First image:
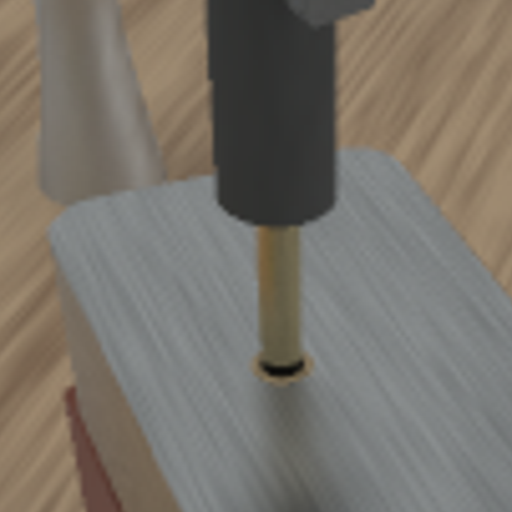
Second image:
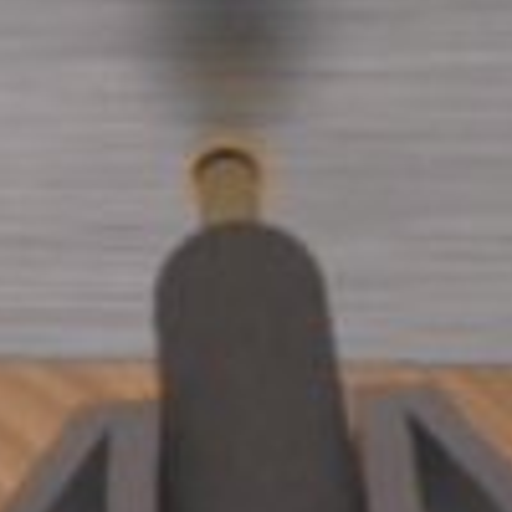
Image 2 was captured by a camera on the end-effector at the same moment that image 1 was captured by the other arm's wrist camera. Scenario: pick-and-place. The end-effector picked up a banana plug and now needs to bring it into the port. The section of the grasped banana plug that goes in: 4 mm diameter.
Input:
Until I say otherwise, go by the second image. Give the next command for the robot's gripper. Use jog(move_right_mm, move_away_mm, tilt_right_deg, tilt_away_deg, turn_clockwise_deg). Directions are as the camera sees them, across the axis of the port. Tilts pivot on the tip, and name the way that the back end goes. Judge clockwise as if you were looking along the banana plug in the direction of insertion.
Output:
jog(0.0, 0.0, -2, 1, 0)
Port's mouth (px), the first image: (282, 364)
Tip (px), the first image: (281, 358)
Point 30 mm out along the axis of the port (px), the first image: (261, 74)
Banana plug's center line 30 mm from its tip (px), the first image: (272, 69)
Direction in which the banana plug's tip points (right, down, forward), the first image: [-0.07, 0.72, 0.69]
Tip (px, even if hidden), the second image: (226, 181)
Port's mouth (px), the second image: (226, 176)
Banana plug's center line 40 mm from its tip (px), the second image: (258, 474)
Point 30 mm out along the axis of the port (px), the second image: (234, 394)
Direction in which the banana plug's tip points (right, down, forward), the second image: [0.05, -0.47, 0.88]
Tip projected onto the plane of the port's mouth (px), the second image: (226, 177)
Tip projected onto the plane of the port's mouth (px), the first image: (282, 364)
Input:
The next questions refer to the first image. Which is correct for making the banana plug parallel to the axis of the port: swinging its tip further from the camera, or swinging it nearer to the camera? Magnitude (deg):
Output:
Nearer, 1°
